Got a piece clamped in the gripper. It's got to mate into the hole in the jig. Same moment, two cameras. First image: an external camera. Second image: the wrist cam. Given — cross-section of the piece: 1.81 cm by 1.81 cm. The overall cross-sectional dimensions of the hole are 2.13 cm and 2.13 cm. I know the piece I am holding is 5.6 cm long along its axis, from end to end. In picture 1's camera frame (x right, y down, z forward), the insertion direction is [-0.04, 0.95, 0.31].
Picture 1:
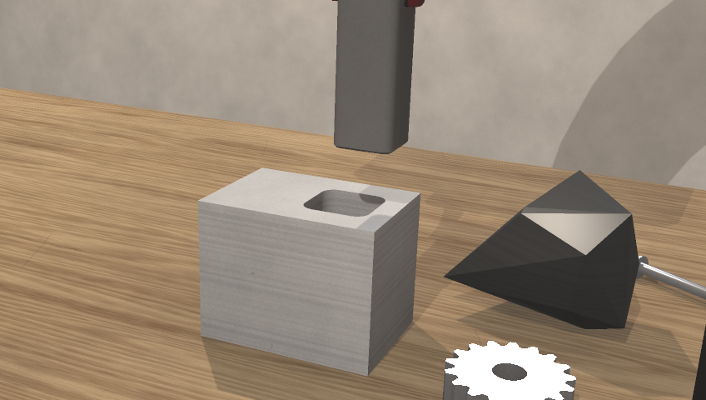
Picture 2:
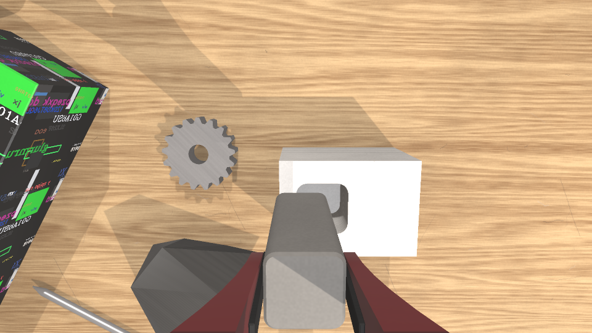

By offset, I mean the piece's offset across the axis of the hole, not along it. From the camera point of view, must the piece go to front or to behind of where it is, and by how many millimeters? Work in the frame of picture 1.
To behind, 5.9 mm

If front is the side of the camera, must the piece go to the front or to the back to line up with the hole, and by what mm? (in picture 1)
To the back, 5.9 mm.

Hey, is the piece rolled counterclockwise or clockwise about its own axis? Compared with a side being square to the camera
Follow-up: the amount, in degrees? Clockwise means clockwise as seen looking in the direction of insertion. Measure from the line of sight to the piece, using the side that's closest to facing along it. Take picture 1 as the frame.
clockwise, 21 degrees
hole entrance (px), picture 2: [322, 208]
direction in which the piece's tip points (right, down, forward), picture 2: [0.00, -0.17, 0.99]
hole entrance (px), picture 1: [344, 202]
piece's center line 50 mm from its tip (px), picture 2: [304, 279]
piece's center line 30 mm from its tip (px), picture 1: [375, 41]
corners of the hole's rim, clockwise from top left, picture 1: [298, 206], [327, 188], [389, 198], [364, 218]

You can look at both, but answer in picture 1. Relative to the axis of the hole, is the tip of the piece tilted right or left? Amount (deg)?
0 degrees
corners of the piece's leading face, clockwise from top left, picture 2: [277, 194], [324, 194], [324, 239], [278, 239]
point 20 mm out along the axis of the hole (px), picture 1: [347, 139]
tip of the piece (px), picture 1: [371, 144]
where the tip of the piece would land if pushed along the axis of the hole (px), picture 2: [300, 202]
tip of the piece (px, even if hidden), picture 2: [301, 216]
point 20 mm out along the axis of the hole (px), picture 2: [325, 224]

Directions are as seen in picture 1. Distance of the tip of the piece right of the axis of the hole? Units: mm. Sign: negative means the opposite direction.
7.2

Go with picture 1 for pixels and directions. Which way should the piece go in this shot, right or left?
It should go left.
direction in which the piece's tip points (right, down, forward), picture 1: [-0.03, 0.95, 0.32]

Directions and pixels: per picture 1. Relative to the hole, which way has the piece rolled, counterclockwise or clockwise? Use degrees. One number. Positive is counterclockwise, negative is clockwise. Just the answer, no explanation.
0
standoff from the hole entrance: 20.2 mm
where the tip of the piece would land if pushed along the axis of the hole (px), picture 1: [368, 209]
